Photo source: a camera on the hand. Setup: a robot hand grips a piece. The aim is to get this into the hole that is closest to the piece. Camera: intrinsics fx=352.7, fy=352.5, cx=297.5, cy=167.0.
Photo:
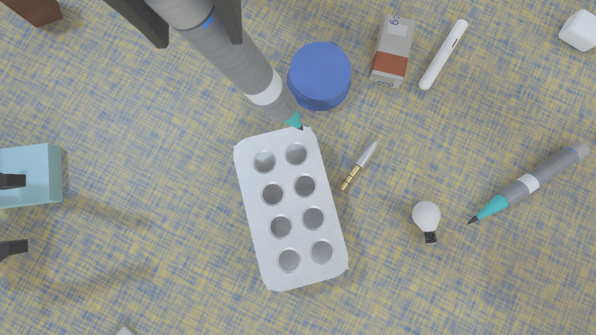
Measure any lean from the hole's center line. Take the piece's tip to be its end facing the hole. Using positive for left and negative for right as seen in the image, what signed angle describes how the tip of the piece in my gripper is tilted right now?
-16°
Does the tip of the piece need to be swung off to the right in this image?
No.
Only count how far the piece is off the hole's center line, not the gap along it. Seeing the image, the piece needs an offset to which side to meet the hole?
The left
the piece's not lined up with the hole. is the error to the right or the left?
to the right
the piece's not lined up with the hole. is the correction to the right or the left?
to the left
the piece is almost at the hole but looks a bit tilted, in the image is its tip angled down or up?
its tip is angled down.
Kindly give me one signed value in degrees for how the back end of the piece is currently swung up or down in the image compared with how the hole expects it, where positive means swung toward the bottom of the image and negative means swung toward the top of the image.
-4°
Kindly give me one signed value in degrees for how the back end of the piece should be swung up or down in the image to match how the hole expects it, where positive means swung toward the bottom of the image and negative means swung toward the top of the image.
+4°
